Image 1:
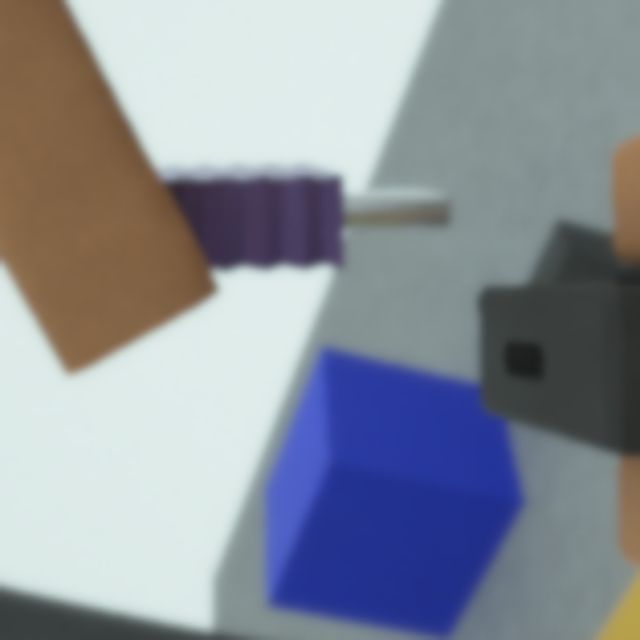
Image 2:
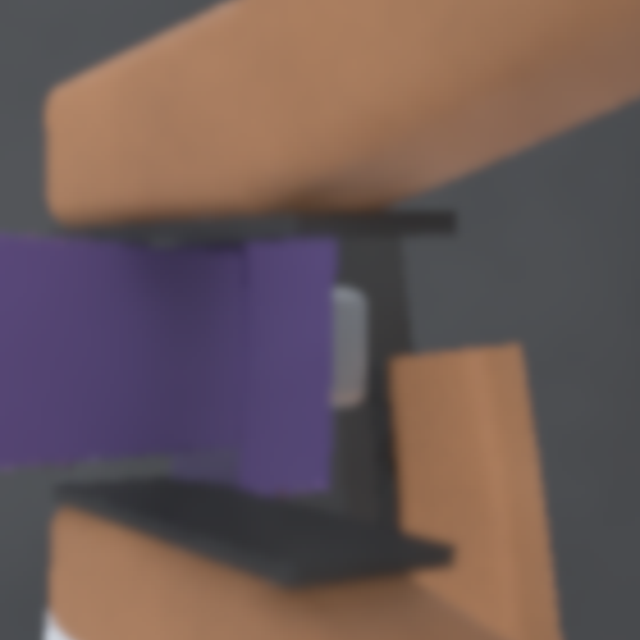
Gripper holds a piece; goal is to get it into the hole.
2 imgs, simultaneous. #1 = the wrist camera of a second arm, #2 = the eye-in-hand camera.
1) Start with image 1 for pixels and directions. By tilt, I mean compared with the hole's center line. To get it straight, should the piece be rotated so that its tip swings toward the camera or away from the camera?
Away from the camera
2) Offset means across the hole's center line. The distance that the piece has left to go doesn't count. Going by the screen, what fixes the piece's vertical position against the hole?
Bring it lower
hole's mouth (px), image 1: [523, 360]
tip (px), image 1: [437, 208]
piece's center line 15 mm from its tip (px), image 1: [227, 212]
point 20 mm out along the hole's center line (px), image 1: [250, 372]
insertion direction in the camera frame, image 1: [0.97, -0.02, 0.23]
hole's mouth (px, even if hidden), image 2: [272, 356]
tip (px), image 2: [352, 348]
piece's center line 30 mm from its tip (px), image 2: [114, 350]
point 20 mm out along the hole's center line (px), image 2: [130, 370]
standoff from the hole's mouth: 6 mm
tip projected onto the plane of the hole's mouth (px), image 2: [389, 344]
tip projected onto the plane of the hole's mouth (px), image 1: [520, 207]
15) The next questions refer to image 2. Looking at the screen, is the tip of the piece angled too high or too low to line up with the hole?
Too low
